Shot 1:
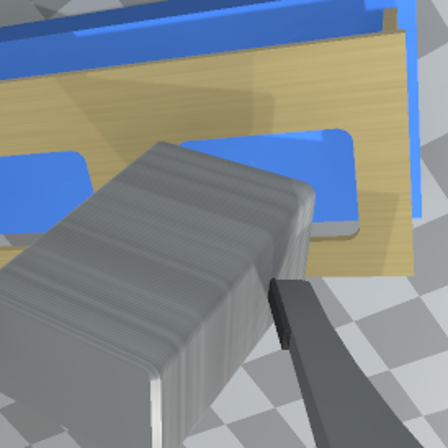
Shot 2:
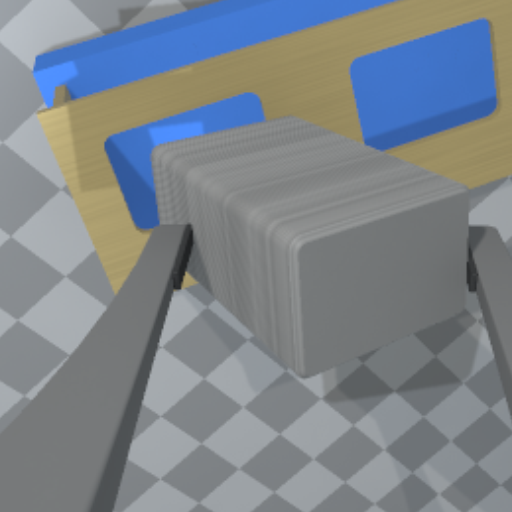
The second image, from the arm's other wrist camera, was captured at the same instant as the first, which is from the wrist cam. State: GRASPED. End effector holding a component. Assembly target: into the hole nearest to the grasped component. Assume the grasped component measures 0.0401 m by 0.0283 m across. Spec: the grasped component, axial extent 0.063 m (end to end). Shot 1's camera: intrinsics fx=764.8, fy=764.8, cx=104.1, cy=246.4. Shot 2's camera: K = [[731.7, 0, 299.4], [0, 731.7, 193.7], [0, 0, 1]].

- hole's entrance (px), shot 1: (266, 191)
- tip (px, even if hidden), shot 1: (230, 210)
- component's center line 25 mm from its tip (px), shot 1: (174, 268)
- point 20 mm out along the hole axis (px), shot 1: (253, 233)
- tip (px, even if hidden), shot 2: (230, 182)
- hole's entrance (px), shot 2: (197, 164)
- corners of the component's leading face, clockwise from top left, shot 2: (152, 148), (292, 117), (297, 210), (166, 249)
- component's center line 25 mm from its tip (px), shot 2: (281, 214)
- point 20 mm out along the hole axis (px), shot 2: (208, 196)
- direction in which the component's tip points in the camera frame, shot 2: [-0.53, -0.30, 0.80]
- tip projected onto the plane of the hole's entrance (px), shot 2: (222, 163)
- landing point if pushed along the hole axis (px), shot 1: (239, 185)
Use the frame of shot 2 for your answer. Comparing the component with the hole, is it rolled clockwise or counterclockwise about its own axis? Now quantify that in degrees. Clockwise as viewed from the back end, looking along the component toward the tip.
12° clockwise
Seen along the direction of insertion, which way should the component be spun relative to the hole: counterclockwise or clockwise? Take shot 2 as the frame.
It should be spun counterclockwise.
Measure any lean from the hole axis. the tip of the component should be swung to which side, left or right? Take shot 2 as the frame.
right
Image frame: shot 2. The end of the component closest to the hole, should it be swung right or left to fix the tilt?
It should be swung right.
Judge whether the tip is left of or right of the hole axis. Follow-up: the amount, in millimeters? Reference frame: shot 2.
6 mm right
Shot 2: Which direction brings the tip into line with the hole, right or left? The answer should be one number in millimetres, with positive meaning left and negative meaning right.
+6
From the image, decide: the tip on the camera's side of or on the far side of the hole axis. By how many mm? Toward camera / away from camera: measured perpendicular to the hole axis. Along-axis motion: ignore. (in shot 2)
2 mm to the far side
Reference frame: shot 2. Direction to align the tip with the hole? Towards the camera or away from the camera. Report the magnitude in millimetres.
2 mm towards
